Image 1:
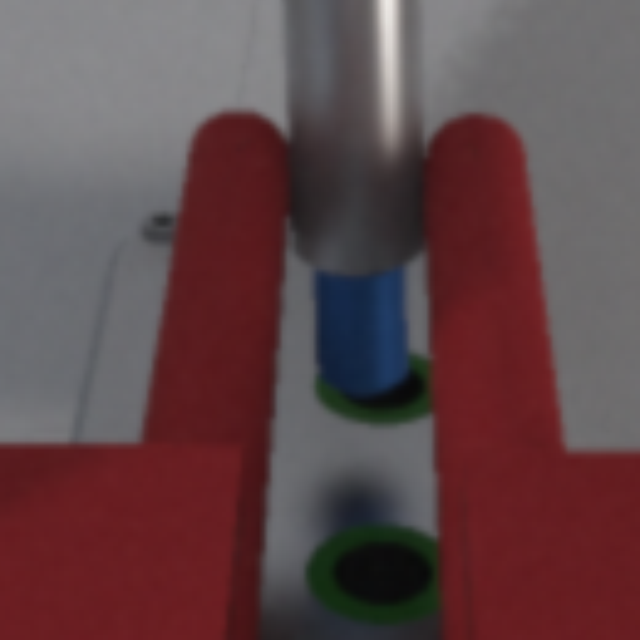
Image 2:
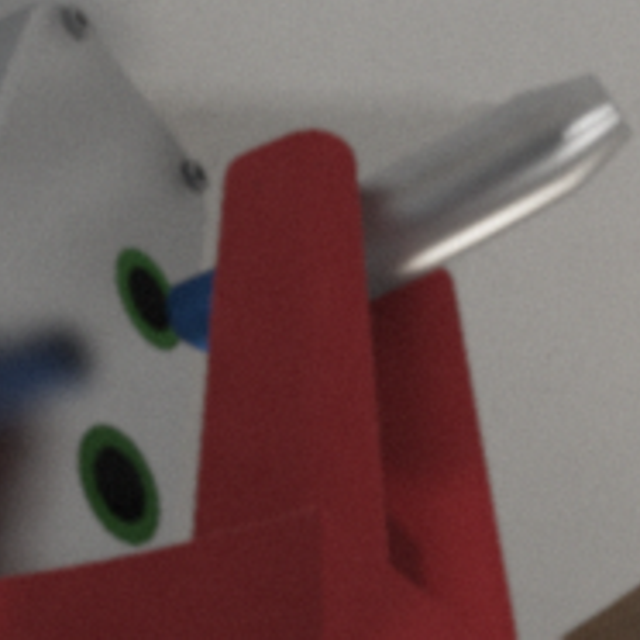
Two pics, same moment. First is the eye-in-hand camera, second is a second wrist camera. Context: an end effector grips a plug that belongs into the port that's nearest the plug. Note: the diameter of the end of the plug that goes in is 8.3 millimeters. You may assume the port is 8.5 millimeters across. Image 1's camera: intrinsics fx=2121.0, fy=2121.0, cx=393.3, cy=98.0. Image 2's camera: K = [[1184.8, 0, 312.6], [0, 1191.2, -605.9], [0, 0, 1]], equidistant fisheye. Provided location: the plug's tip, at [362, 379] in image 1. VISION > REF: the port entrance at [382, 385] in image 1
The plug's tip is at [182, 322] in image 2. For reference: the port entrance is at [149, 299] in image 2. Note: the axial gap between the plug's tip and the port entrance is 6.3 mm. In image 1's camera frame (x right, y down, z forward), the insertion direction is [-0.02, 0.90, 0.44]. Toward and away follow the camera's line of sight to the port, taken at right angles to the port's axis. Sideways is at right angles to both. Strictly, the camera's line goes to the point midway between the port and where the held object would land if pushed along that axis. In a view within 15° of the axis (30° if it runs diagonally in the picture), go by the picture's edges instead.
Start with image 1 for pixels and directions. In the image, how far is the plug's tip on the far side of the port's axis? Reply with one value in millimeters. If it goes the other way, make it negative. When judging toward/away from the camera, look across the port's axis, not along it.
-8.4

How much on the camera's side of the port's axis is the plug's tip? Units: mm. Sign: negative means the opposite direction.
+8.4

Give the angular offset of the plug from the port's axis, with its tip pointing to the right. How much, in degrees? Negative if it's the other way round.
+2

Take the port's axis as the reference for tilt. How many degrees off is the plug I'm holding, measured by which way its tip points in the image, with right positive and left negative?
2°

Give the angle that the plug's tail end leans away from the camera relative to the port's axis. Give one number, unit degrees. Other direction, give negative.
+2

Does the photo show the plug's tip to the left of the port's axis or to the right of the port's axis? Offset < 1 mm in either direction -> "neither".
left

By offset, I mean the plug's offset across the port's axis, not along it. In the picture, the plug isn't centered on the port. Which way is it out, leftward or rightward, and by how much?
Leftward, 1.8 mm
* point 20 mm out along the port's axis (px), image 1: [386, 203]
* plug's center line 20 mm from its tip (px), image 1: [357, 181]
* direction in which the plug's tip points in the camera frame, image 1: [0.02, 0.91, 0.41]
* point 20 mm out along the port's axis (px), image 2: [308, 240]
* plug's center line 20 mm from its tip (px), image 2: [350, 247]
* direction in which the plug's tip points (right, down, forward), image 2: [-0.84, 0.53, -0.05]
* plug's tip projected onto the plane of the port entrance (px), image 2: [131, 338]
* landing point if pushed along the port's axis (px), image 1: [361, 436]

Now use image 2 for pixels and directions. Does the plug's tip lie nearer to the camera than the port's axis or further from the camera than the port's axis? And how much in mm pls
nearer, 7.7 mm

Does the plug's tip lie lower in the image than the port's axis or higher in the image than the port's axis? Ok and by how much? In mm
lower, 3.7 mm
